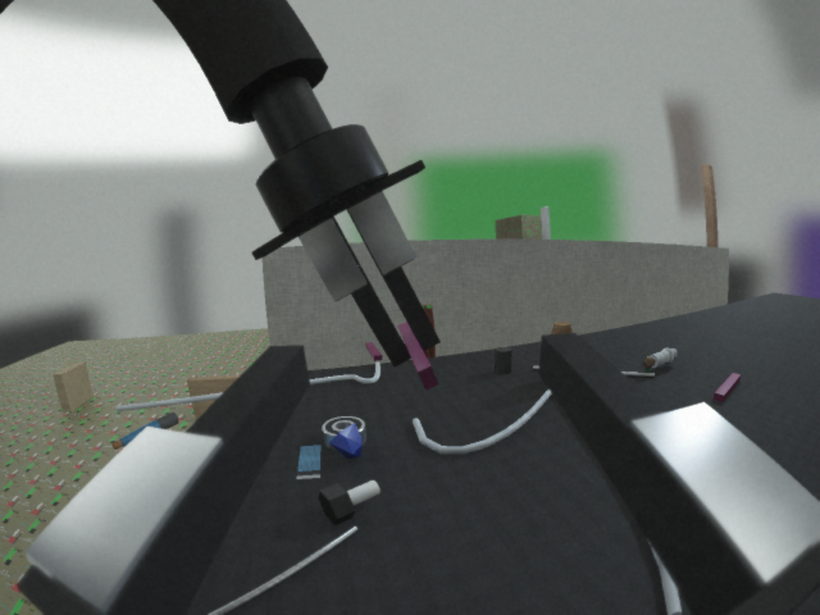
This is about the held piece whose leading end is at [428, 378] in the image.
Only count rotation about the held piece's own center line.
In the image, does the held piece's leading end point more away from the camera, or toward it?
toward
